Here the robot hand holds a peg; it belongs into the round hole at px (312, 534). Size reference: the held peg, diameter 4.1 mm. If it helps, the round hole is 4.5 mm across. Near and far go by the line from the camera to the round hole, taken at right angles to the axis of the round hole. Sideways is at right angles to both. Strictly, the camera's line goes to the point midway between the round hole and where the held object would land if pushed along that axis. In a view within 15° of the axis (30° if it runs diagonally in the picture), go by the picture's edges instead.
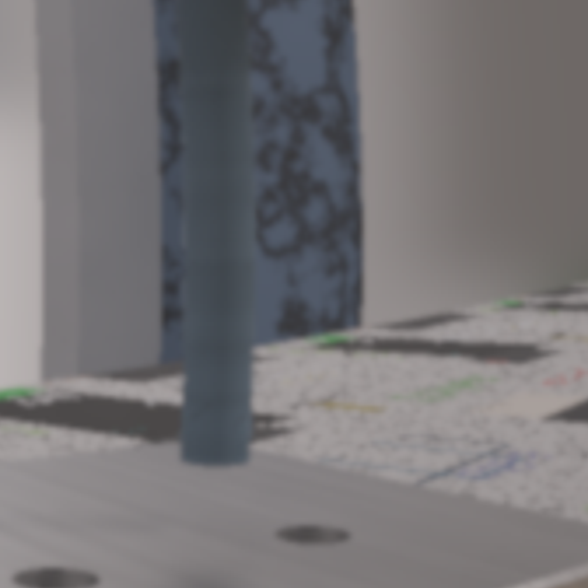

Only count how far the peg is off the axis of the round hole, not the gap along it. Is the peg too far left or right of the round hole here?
left
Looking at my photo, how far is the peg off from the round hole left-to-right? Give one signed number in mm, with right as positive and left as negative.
-6.0 mm
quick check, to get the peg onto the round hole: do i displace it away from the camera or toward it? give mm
toward the camera, 1.7 mm
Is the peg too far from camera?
Yes
